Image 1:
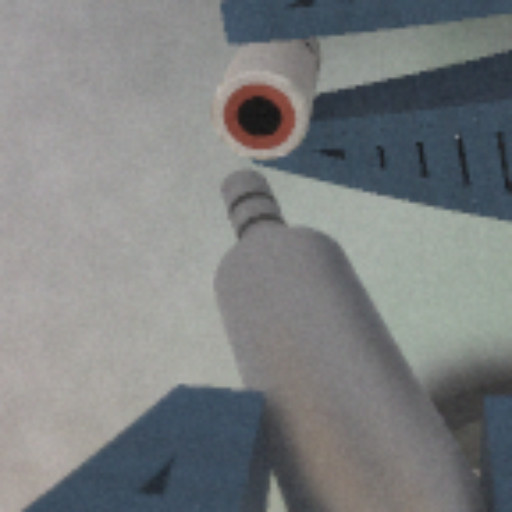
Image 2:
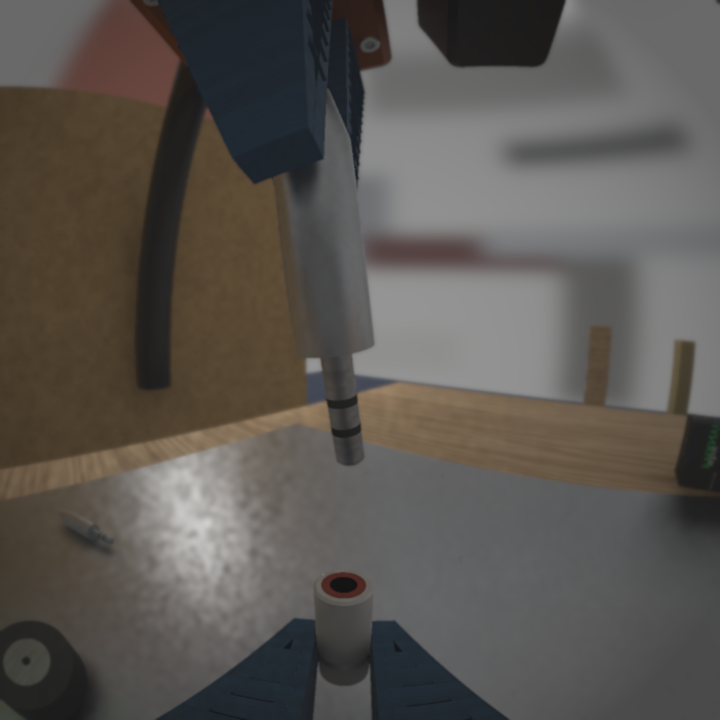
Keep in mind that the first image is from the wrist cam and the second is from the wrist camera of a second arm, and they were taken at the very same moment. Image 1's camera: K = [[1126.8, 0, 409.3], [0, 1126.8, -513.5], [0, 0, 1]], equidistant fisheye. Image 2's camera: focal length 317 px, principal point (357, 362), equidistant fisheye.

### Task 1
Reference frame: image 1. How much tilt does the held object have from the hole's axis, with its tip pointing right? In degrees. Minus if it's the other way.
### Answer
-17.0
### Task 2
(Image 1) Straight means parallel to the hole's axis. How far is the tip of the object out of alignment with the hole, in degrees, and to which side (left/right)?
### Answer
17.0 degrees, left
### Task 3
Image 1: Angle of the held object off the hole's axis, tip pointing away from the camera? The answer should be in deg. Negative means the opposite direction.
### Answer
0.0
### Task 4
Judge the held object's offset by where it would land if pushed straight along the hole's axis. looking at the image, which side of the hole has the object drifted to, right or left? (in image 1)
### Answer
right
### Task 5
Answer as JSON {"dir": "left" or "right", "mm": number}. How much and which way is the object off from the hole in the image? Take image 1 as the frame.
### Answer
{"dir": "right", "mm": 0.6}
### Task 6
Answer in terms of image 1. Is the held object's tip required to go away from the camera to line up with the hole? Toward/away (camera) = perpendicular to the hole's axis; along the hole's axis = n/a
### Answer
Yes
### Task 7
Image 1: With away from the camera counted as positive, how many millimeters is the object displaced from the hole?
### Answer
-1.3 mm
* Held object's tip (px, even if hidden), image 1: (243, 186)
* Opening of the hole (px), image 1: (259, 116)
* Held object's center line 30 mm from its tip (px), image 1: (350, 432)
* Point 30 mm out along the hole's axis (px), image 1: (211, 252)
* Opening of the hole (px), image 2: (343, 584)
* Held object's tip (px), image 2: (351, 461)
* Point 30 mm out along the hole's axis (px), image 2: (345, 379)
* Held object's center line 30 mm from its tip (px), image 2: (316, 200)
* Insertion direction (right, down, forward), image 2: [-0.02, 1.00, -0.02]
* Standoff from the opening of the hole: 20.1 mm
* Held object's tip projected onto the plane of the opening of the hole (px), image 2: (349, 589)
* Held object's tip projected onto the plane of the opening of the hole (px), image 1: (270, 106)
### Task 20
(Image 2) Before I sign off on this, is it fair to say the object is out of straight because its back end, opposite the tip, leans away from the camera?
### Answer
No
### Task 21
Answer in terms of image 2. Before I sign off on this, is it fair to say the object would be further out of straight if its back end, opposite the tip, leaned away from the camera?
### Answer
No
